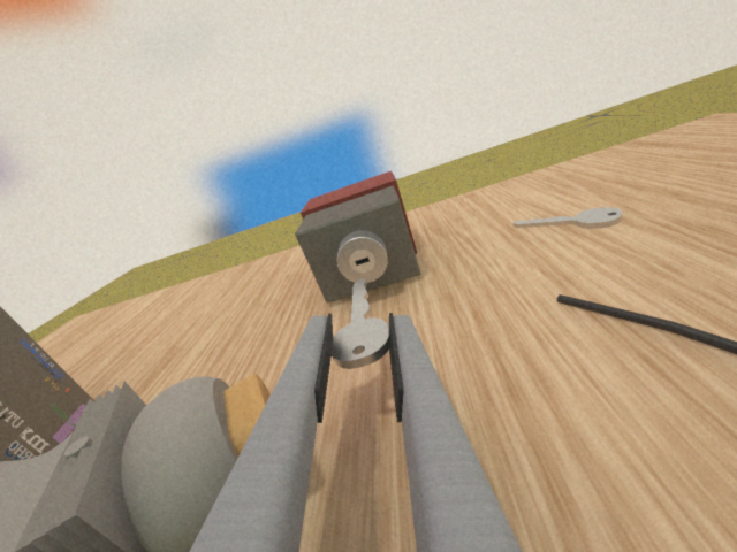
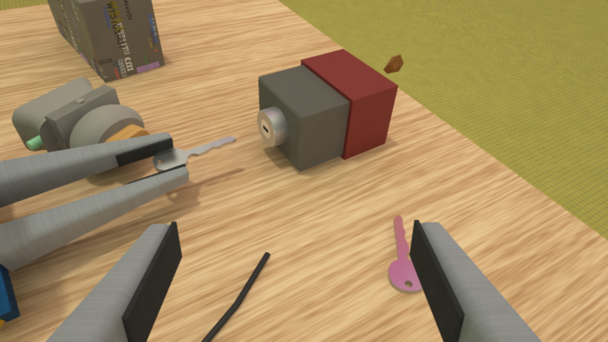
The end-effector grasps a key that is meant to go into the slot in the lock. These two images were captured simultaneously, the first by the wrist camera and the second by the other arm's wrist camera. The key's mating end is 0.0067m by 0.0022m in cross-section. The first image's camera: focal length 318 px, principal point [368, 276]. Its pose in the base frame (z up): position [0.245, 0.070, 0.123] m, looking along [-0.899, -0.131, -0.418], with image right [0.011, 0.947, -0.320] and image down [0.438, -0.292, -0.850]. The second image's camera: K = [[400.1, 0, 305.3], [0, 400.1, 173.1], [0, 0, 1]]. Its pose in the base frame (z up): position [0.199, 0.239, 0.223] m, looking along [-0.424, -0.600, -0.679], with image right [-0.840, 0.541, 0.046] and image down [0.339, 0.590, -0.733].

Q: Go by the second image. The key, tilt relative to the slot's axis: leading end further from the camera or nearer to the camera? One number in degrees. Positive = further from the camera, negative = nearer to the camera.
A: 0

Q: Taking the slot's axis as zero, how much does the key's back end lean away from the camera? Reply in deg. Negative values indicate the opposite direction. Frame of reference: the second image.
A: 0

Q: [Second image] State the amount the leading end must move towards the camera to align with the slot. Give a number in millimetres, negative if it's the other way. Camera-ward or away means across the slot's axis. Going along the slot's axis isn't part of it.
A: +0.1

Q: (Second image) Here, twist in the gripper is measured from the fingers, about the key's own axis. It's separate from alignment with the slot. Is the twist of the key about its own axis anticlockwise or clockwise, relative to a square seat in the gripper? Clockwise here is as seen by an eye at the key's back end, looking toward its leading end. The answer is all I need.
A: anticlockwise

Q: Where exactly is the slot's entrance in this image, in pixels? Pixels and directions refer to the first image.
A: [362, 261]

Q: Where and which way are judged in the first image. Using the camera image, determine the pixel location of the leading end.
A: [361, 281]

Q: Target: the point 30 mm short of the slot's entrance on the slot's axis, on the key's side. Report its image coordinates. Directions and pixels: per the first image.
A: [361, 290]

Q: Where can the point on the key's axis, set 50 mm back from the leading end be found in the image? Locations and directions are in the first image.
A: [360, 358]

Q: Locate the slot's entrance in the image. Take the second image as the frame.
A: [265, 129]

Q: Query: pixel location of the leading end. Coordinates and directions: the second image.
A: [235, 139]

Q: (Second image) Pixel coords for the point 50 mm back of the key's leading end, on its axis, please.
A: [157, 165]

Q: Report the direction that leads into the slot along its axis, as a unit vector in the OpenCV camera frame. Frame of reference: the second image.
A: [0.84, -0.34, 0.42]

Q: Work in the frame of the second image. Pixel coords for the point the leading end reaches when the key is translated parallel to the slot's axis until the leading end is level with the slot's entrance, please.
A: [265, 129]

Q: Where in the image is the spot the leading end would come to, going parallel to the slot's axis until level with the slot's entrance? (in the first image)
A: [362, 261]
